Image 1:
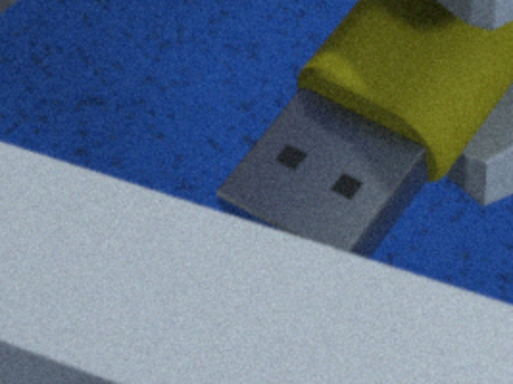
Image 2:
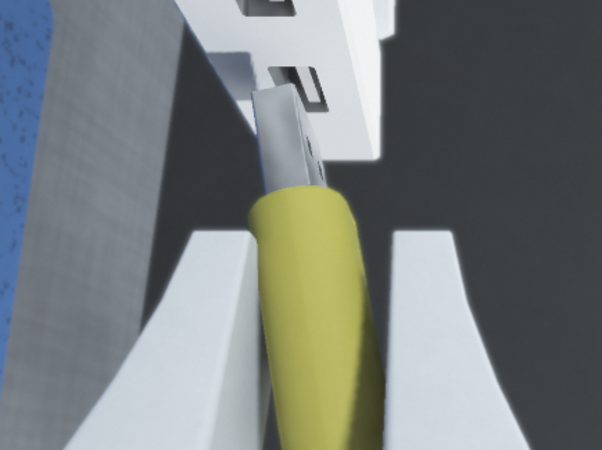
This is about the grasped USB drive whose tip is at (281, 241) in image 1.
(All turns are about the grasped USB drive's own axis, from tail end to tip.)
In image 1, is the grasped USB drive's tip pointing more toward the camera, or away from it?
Toward

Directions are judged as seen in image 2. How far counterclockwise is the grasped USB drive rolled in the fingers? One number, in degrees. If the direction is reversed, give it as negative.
+4

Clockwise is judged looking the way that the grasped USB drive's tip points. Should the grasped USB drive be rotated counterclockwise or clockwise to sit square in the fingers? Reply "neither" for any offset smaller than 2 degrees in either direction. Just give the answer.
Clockwise

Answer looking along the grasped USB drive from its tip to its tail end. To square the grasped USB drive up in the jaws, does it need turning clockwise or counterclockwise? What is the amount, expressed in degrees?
Counterclockwise, 4 degrees

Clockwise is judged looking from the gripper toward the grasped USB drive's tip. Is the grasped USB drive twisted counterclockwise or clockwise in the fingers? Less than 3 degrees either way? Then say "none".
Counterclockwise
